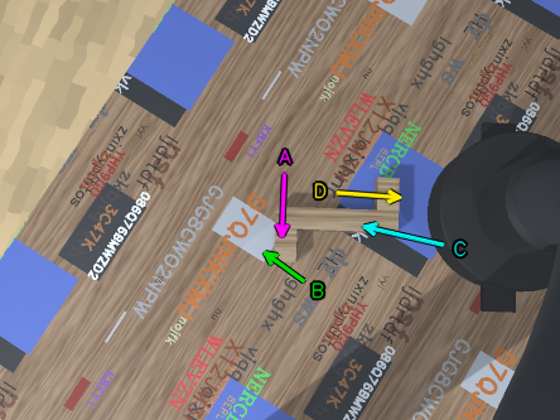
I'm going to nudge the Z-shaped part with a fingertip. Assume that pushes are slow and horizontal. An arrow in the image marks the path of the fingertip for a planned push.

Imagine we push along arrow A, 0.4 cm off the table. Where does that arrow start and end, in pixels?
From (284, 174) to (281, 235)

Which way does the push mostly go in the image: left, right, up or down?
down

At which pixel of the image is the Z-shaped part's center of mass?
(336, 220)

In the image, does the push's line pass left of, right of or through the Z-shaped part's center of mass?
Left of it

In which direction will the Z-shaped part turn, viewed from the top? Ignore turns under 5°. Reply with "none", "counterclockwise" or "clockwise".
counterclockwise
